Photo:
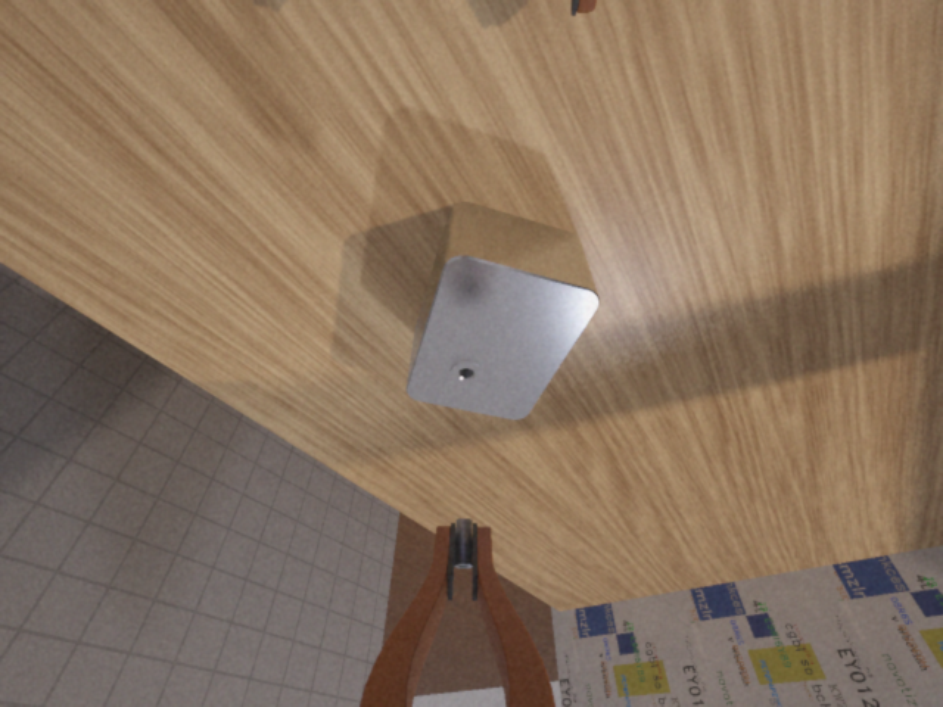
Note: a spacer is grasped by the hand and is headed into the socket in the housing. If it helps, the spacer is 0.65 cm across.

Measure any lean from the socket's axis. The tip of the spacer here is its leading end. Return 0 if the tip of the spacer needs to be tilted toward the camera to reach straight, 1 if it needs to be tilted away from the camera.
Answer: 1
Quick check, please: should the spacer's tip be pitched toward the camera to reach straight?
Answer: No
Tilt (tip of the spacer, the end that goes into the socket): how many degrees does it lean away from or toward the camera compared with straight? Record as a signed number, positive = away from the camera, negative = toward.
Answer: -9°
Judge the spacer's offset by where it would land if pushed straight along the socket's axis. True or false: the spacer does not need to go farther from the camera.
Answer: True
